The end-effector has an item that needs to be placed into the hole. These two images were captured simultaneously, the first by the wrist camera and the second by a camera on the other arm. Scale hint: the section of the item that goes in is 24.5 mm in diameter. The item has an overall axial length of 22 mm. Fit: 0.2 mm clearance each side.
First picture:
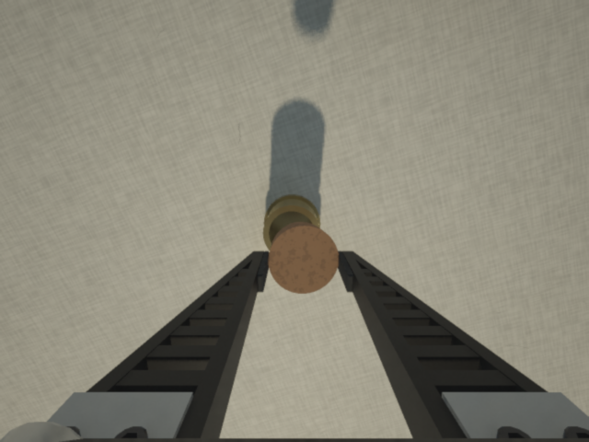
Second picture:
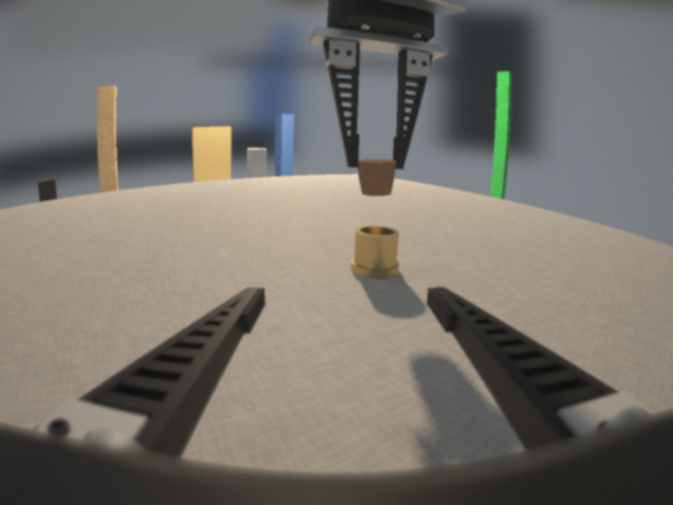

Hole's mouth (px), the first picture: (291, 233)
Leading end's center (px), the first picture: (298, 244)
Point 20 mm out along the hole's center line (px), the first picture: (291, 245)
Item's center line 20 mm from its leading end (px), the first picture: (303, 258)
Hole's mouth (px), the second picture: (377, 230)
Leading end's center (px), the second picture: (376, 193)
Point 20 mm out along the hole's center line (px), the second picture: (379, 202)
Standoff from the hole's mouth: 27.1 mm
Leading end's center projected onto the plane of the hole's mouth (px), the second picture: (374, 231)
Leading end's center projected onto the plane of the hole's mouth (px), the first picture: (297, 228)
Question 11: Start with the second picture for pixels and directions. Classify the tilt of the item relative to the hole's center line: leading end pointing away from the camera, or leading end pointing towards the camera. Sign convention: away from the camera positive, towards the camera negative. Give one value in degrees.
3.6
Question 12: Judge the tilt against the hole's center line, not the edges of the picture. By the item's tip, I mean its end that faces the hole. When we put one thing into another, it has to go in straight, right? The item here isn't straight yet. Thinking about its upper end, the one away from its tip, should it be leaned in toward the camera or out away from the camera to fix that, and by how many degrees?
Out away from the camera, 3.6 degrees.
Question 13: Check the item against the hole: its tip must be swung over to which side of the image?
Left
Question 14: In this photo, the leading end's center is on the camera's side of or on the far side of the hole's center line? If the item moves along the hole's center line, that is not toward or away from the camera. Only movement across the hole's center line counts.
Camera's side
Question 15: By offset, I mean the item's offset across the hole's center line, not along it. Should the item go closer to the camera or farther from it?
Farther
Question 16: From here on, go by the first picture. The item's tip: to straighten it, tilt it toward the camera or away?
Toward, by 2.3°.
